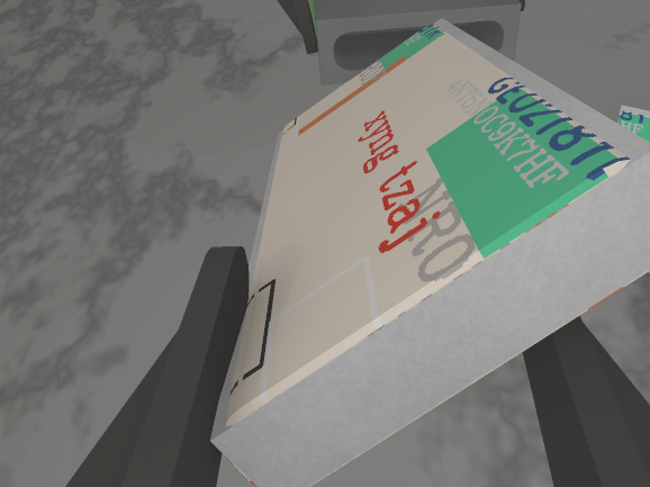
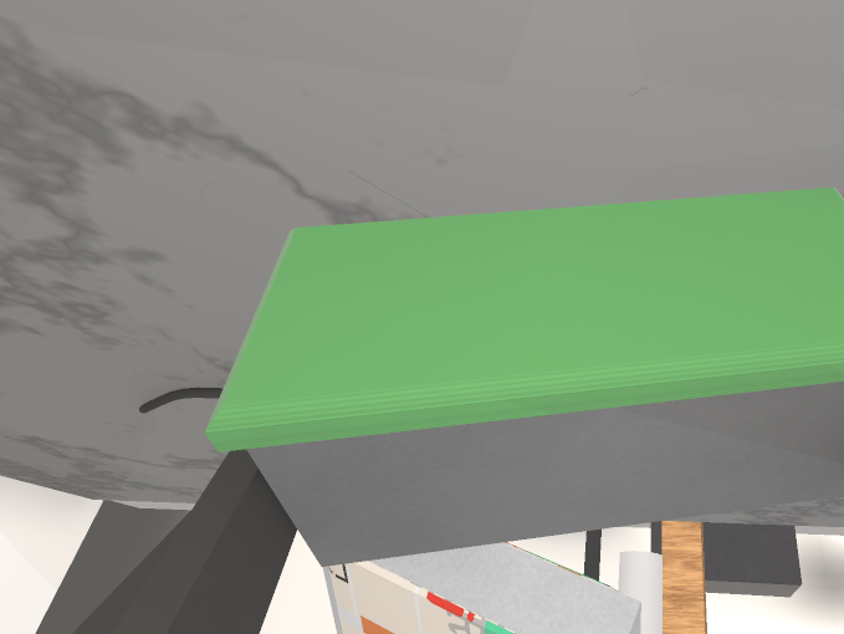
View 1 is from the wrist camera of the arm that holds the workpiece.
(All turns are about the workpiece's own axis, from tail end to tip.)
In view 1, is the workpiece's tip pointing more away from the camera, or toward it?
away

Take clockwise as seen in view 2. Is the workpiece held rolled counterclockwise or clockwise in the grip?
clockwise

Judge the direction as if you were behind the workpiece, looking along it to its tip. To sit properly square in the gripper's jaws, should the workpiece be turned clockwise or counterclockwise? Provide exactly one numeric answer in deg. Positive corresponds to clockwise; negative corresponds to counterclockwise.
33.5

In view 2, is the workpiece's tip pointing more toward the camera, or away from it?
toward

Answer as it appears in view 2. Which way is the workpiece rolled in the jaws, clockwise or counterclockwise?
clockwise
